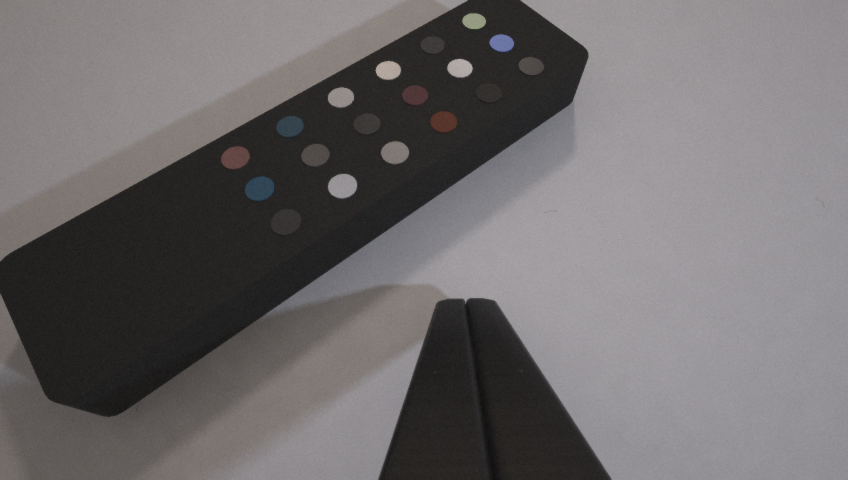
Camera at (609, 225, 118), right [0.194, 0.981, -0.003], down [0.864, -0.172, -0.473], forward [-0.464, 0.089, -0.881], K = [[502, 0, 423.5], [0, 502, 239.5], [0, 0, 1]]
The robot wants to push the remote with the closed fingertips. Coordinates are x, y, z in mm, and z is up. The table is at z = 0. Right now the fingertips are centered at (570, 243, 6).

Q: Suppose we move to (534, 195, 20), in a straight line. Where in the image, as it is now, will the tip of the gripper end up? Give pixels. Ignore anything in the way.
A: (238, 181)

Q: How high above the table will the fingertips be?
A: 20 mm

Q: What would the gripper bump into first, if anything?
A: The remote

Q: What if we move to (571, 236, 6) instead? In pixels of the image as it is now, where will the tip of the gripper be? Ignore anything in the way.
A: (439, 317)

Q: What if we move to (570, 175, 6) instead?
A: (169, 363)

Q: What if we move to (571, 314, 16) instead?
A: (772, 237)
